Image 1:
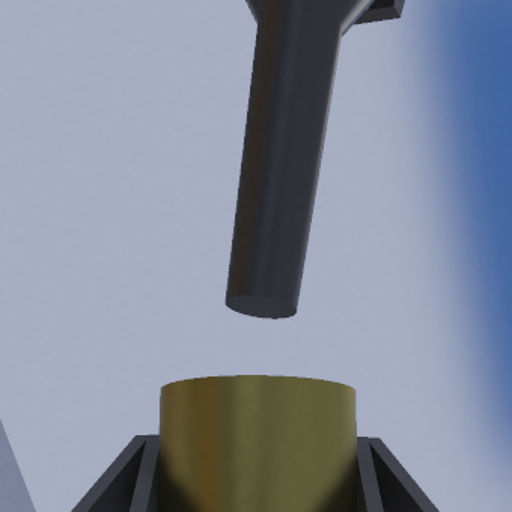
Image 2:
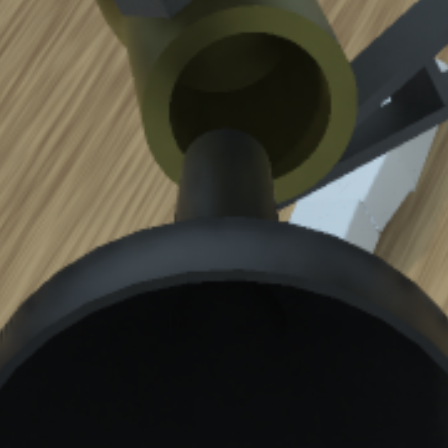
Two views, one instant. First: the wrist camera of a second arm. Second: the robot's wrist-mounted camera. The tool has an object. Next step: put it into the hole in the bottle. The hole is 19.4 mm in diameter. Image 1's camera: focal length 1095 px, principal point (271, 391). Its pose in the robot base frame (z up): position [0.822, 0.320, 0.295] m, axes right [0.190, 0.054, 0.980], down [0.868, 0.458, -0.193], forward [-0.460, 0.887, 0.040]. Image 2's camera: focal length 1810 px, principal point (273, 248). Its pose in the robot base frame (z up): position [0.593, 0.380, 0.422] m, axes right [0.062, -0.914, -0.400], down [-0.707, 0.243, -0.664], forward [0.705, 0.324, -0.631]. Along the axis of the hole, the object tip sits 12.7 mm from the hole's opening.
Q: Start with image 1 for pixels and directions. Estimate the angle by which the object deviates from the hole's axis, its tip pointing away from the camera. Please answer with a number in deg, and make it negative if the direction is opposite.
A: -4
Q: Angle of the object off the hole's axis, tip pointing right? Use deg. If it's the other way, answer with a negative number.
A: -7
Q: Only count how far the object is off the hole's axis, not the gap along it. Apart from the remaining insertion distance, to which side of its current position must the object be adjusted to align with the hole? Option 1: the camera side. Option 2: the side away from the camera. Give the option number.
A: 1
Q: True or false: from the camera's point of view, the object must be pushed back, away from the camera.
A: False
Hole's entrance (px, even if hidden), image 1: (258, 392)
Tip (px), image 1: (260, 307)
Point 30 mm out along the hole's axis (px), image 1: (260, 174)
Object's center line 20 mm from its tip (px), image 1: (279, 174)
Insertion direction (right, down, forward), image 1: [-0.01, 0.99, -0.16]
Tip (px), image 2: (225, 170)
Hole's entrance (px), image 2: (250, 109)
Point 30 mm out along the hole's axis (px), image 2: (288, 218)
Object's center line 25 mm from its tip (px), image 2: (226, 255)
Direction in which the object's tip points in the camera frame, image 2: [-0.03, -0.38, 0.93]
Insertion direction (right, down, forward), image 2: [-0.14, -0.44, 0.88]
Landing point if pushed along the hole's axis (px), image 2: (213, 127)
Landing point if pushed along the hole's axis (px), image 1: (259, 397)
